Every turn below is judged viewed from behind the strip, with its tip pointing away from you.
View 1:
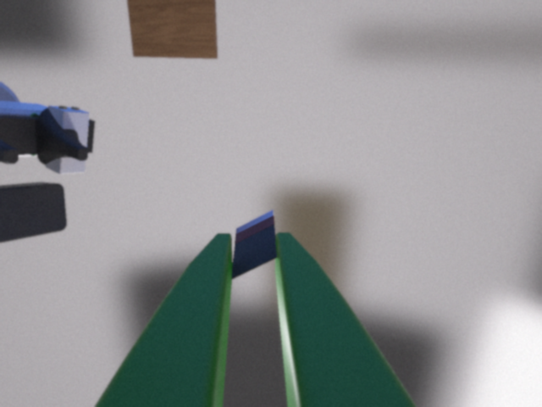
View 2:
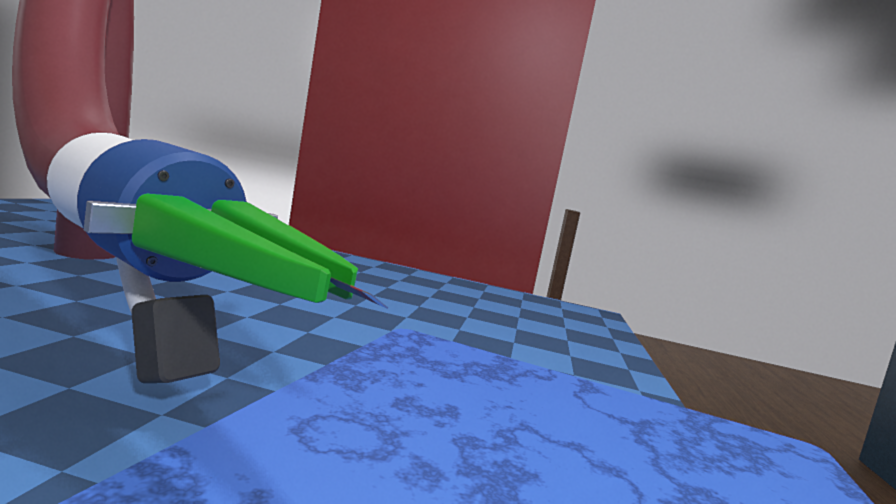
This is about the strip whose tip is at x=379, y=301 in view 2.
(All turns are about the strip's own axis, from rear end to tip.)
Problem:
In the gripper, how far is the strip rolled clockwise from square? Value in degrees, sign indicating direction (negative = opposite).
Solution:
-29
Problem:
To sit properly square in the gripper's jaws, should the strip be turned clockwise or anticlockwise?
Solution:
clockwise
